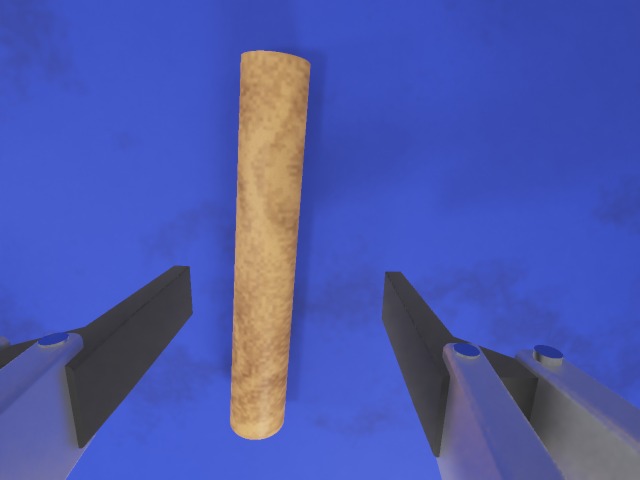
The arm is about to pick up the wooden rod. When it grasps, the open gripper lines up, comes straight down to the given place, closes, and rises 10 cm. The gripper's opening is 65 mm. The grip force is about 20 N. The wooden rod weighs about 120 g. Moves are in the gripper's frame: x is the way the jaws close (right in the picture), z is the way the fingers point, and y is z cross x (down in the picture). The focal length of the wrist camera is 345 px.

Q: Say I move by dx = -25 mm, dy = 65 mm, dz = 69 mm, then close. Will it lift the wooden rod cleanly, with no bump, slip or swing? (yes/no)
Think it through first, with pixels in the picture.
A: Open fingertips: (197, 348) and (310, 351)
Their height above the table: 31 mm
Way in: clear.
The fingers overlap it by 4 mm from their tips.
They meet a corner or a slope.
That's too steep for friction to hold.
Answer: no
